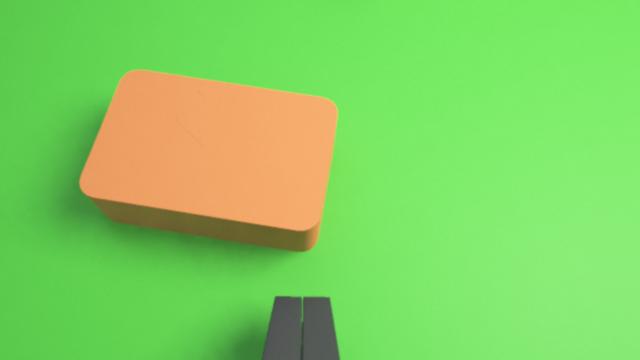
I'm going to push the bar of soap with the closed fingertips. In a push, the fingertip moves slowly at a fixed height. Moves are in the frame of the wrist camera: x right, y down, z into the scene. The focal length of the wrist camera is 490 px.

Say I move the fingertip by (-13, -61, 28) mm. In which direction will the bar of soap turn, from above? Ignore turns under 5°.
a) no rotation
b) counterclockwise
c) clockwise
b

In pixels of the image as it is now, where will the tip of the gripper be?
(270, 135)

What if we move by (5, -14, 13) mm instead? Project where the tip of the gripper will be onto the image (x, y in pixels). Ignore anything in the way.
(318, 263)

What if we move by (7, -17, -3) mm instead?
(323, 261)
